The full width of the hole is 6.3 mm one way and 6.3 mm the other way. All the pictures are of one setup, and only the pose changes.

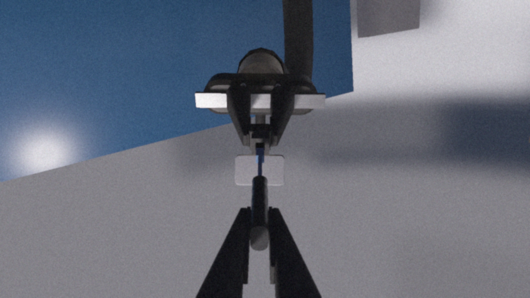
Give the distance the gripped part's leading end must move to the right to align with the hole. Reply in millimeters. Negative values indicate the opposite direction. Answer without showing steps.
0
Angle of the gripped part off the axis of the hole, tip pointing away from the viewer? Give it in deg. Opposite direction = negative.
0
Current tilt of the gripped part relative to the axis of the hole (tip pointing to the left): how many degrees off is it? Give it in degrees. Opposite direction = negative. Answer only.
0
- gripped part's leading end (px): (260, 151)
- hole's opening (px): (260, 146)
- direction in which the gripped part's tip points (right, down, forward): [-0.01, -0.45, 0.89]
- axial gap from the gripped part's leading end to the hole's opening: 7 mm

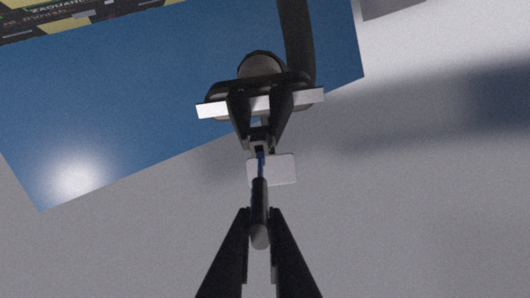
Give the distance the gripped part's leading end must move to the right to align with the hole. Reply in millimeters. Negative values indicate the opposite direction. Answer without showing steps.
-1
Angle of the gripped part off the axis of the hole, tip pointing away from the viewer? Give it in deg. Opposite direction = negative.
2
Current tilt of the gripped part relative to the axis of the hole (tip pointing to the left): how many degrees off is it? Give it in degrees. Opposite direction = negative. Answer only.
0
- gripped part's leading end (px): (260, 155)
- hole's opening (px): (259, 149)
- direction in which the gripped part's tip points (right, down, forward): [0.00, -0.42, 0.91]
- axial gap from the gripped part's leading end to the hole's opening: 10 mm

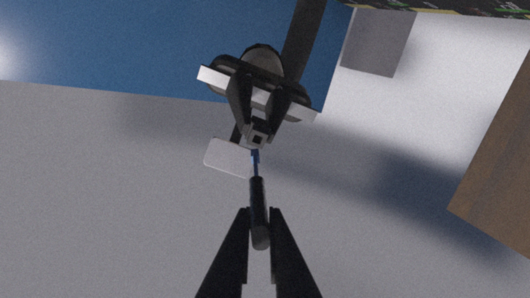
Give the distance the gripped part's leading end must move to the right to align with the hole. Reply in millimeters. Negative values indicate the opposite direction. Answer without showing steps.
1
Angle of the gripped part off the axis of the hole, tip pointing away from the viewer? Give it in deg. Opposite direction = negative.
2
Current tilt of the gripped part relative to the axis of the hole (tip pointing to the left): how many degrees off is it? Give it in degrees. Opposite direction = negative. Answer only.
3
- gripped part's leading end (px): (254, 152)
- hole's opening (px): (257, 139)
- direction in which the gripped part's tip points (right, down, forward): [-0.06, -0.45, 0.89]
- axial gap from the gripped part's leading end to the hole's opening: 19 mm

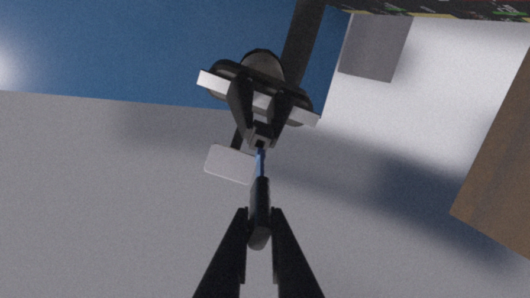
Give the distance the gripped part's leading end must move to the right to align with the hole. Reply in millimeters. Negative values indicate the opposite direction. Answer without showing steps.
0
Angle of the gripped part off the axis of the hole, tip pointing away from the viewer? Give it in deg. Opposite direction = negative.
0
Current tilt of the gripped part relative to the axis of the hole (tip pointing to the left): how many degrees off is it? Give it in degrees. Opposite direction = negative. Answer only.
0
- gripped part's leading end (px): (260, 151)
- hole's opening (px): (260, 144)
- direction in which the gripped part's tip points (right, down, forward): [-0.01, -0.45, 0.89]
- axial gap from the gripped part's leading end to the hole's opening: 12 mm

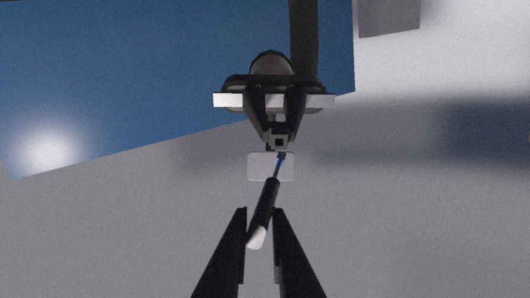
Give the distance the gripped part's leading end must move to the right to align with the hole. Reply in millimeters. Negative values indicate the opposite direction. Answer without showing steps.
-1
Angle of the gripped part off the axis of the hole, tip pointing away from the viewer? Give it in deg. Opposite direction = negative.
4
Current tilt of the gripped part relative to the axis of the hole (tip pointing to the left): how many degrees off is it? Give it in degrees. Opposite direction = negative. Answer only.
-11
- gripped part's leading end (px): (281, 155)
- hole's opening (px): (279, 142)
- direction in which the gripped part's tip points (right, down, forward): [0.19, -0.42, 0.89]
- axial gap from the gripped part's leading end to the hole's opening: 28 mm

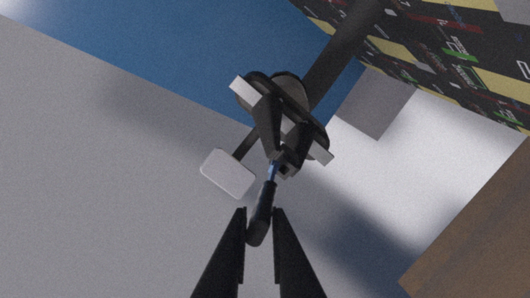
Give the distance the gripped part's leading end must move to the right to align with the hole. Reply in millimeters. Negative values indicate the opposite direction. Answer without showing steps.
6
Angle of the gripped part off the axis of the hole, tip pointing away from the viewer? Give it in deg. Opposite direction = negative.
4
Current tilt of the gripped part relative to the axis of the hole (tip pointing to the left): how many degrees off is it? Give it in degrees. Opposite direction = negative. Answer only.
-4
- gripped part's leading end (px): (274, 164)
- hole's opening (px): (283, 169)
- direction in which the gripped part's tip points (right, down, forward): [0.13, -0.32, 0.94]
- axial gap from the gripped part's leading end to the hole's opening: 0 mm

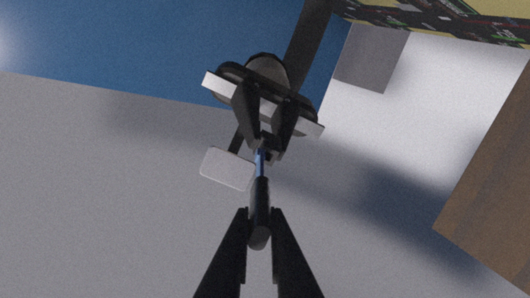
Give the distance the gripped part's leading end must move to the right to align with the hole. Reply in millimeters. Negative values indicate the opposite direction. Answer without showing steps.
5
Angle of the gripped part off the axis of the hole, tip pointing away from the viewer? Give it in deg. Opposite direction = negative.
0
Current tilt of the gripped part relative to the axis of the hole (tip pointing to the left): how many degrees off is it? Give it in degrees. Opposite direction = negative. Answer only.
0
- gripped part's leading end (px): (260, 151)
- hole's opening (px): (267, 156)
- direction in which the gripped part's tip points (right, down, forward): [-0.01, -0.45, 0.89]
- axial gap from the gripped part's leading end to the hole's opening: 0 mm

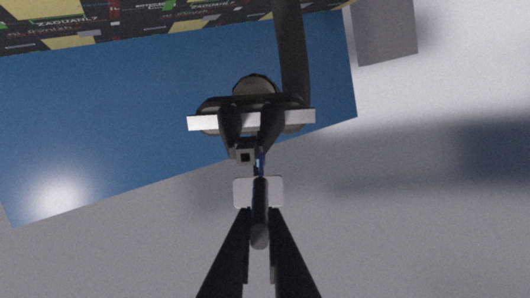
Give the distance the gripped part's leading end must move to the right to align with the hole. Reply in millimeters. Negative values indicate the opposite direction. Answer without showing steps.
-11
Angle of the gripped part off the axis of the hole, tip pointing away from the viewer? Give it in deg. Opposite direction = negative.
-4
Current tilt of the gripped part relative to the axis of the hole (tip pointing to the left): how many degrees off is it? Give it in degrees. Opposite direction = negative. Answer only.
0
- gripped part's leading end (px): (261, 155)
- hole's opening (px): (245, 157)
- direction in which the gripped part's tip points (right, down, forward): [0.00, -0.41, 0.91]
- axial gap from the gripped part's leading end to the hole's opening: 2 mm
